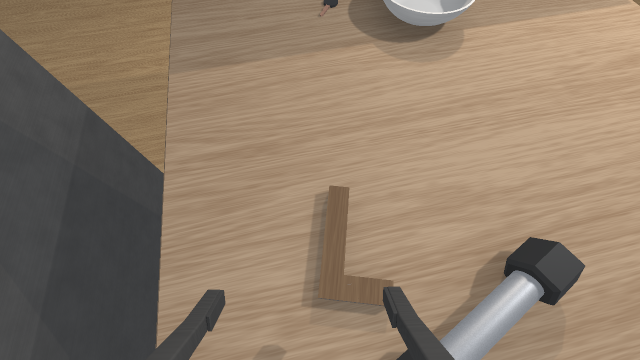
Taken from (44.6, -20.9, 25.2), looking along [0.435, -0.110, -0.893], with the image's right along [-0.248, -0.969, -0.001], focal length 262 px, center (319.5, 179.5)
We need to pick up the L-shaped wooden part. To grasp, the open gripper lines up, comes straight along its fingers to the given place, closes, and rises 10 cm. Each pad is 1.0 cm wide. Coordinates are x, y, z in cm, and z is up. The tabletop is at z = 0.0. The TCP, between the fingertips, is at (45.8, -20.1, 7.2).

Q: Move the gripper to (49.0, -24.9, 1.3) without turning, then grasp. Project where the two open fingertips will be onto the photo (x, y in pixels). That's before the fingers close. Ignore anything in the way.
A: (296, 248) and (406, 246)

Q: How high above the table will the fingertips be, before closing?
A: 1.3 cm

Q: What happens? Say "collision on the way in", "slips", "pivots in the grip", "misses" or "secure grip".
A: secure grip

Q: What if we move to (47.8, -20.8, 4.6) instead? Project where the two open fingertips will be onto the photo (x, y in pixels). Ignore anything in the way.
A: (243, 267) and (374, 265)

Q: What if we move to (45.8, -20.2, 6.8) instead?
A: (228, 296) and (382, 294)

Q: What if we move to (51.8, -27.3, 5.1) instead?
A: (313, 197) and (432, 195)

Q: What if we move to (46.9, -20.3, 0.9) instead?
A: (249, 286) and (364, 284)

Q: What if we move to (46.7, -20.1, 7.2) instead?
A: (223, 281) and (377, 278)

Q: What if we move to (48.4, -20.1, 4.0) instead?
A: (235, 263) and (362, 261)

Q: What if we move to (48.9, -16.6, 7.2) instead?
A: (166, 262) and (316, 259)
